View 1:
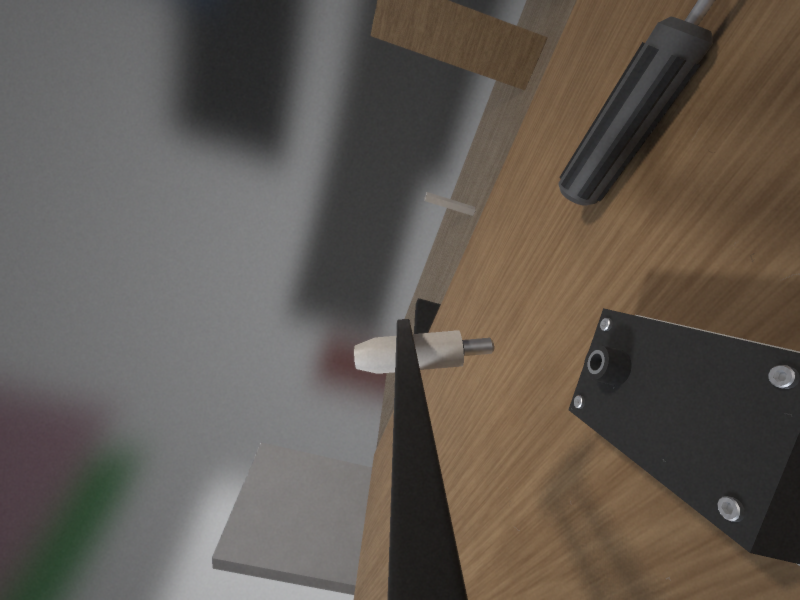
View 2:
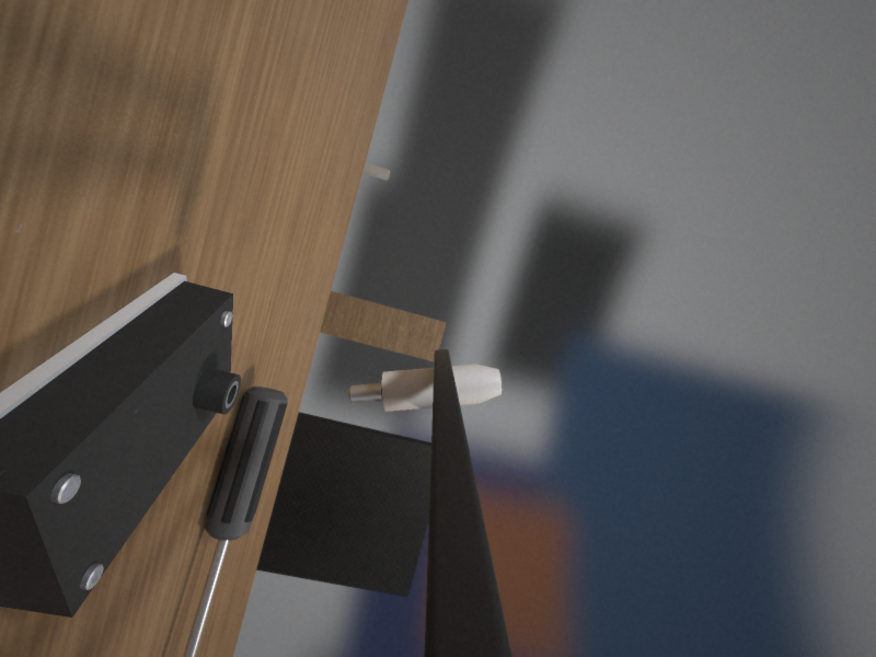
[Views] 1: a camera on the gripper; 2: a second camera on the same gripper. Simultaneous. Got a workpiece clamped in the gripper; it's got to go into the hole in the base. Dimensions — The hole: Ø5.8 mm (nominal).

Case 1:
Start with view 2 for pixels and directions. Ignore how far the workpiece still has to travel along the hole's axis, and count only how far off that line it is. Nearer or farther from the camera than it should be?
farther
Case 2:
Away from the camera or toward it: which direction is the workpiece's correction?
Toward the camera.
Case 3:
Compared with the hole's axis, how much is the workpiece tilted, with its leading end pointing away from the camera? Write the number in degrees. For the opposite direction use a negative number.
12
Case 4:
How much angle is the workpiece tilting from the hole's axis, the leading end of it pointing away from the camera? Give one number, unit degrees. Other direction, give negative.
12
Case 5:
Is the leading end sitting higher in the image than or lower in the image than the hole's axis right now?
higher
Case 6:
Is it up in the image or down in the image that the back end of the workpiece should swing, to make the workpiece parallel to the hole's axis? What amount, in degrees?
down, 18°
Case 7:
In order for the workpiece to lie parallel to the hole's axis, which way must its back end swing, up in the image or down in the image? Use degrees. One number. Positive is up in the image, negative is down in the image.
-18
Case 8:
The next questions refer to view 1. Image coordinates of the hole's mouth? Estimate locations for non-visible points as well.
(595, 362)
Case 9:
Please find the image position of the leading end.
(492, 345)
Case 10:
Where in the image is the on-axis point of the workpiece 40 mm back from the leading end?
(375, 355)
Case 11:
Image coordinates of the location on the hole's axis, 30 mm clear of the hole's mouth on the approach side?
(511, 338)
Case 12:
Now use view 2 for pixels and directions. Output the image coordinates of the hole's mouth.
(231, 394)
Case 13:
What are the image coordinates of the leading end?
(349, 394)
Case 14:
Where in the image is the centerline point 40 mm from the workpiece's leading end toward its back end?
(478, 383)
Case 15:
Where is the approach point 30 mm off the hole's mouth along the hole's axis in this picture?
(333, 418)
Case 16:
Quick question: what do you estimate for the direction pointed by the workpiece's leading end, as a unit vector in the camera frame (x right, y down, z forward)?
[-1.00, 0.09, 0.00]
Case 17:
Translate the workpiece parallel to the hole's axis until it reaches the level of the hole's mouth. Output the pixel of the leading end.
(242, 368)
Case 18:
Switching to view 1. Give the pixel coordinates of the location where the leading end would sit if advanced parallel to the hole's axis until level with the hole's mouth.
(580, 369)
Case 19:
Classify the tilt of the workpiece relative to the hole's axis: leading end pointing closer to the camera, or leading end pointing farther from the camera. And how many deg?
closer, 7°
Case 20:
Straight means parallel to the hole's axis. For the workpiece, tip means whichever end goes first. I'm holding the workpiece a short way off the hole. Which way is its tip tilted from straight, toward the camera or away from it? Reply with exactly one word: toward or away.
toward
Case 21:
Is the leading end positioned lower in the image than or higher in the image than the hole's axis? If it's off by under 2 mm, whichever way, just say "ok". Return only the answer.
lower
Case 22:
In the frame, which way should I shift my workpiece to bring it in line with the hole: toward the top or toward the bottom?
top
